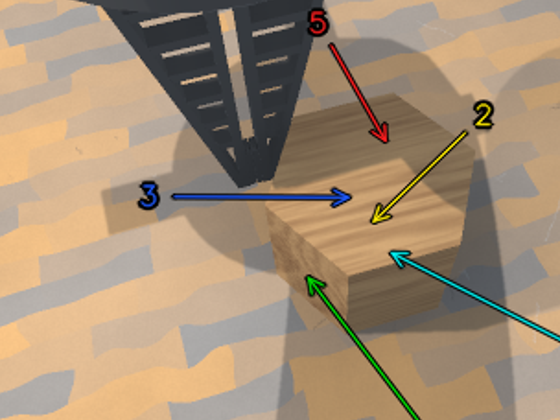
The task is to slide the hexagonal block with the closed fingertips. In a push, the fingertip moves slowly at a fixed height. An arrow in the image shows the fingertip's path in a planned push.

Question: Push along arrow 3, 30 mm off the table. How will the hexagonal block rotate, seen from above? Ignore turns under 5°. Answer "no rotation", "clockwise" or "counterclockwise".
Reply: no rotation

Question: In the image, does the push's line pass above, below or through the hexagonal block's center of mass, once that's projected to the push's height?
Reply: Through it

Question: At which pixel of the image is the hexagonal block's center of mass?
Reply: (368, 216)

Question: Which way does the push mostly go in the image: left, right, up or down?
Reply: right

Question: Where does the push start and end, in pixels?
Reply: From (174, 196) to (348, 197)
